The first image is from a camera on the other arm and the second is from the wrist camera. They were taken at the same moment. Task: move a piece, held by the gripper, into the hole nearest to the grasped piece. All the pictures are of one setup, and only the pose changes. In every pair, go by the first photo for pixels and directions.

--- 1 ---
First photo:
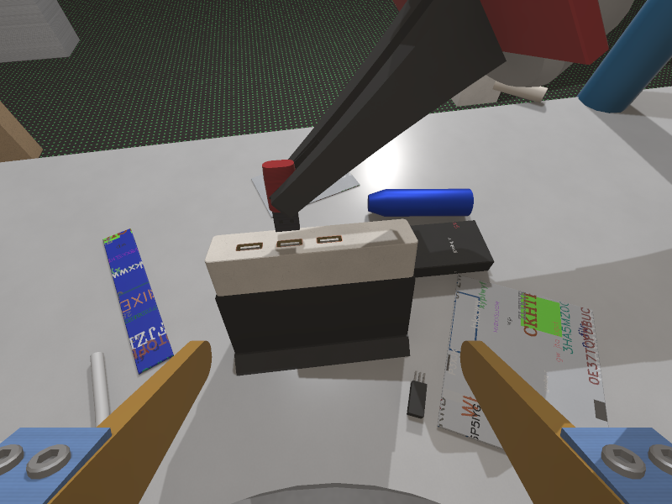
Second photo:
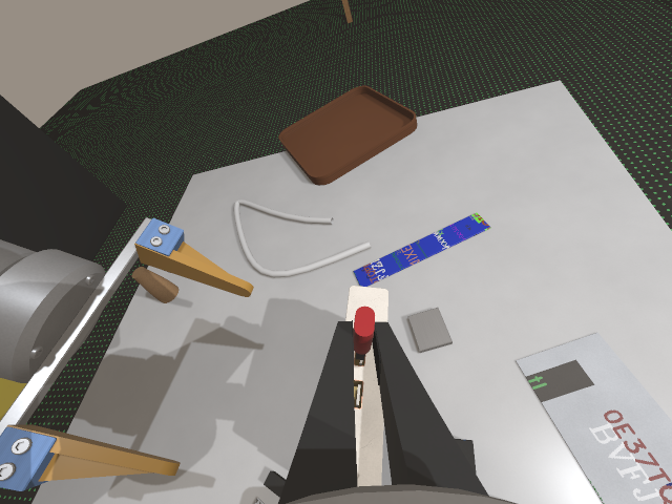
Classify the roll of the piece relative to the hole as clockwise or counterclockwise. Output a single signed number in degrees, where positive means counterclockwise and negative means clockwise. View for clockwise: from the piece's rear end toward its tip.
0.0
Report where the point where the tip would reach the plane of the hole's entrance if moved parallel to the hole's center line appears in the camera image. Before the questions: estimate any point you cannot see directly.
(290, 243)
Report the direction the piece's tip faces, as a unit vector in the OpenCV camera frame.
[0.04, 0.80, 0.60]

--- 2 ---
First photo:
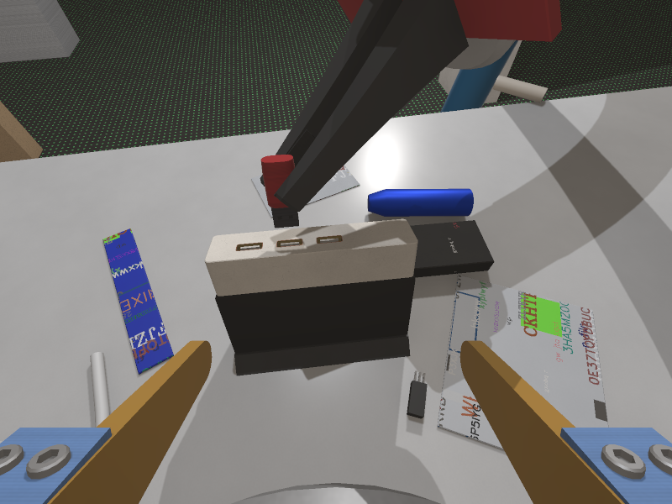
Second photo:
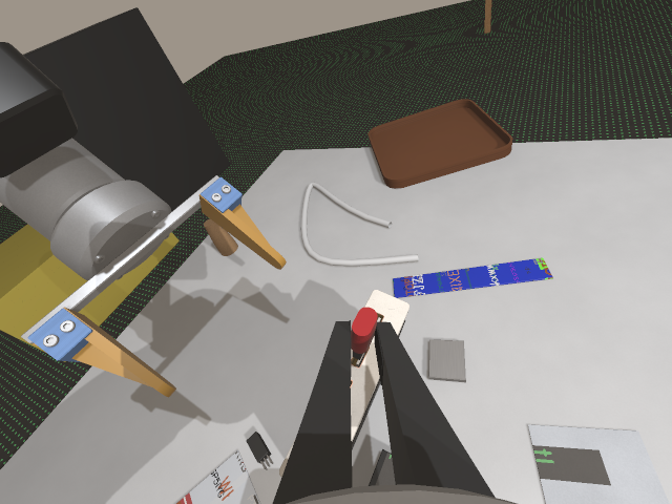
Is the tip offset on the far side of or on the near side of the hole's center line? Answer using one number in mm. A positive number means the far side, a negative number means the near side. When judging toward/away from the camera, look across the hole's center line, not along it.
0.1
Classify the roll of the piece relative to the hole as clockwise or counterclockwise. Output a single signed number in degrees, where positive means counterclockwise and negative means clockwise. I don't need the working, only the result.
0.0
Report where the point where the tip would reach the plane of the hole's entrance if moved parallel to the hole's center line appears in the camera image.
(289, 242)
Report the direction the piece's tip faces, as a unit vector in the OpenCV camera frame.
[0.04, 0.80, 0.60]
